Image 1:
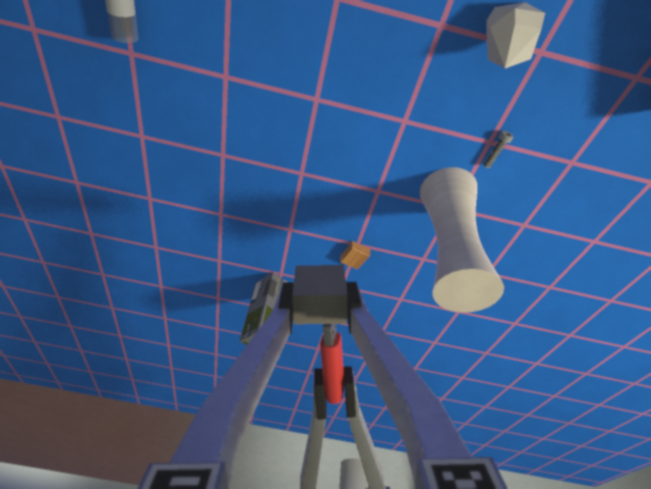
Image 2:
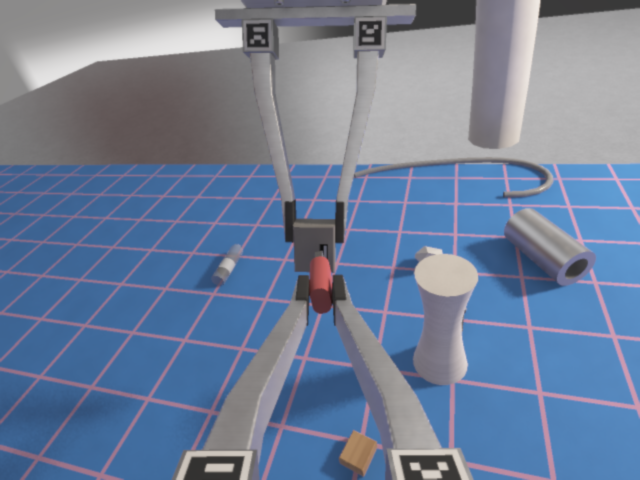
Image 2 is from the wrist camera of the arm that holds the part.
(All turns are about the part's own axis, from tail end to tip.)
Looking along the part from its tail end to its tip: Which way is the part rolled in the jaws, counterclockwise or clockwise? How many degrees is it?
12.0° counterclockwise

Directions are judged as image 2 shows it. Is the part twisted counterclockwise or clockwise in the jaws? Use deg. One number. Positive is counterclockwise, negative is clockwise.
+12.0

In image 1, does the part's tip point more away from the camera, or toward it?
toward

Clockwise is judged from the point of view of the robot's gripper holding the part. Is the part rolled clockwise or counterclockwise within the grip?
counterclockwise
